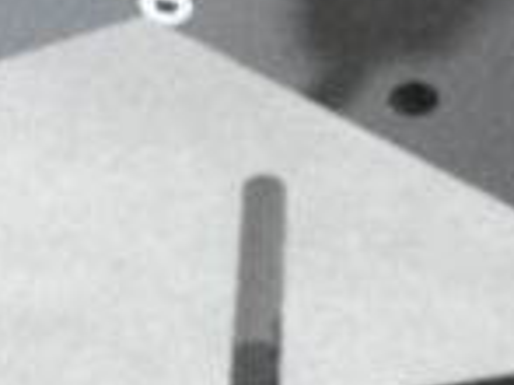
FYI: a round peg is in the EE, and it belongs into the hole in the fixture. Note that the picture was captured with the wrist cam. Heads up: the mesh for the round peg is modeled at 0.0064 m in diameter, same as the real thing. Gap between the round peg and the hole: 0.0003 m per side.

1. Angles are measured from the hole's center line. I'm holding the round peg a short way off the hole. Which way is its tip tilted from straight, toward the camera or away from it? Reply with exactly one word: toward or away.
away
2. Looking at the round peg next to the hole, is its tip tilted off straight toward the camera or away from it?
Its tip is tilted off away from the camera.
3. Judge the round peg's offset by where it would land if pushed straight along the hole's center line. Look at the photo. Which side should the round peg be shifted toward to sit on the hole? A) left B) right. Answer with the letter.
B
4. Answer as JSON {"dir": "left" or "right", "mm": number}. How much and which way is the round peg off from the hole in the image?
{"dir": "left", "mm": 19.8}
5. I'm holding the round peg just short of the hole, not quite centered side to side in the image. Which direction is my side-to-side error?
Leftward.
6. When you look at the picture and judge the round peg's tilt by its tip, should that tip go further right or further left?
The tip should go further right.
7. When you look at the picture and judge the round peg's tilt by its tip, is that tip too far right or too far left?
The tip is too far left.
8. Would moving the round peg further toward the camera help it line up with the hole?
Yes
